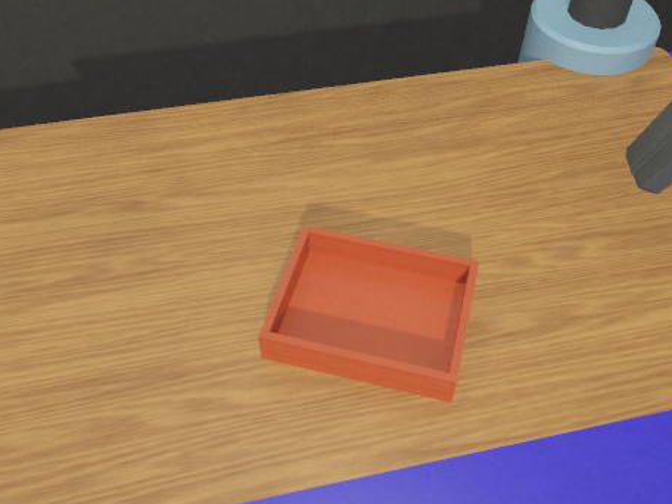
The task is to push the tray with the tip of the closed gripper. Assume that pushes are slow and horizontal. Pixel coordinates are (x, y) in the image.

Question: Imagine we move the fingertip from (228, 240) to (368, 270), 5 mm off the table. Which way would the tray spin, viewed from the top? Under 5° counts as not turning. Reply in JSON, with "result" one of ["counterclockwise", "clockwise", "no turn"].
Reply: {"result": "clockwise"}
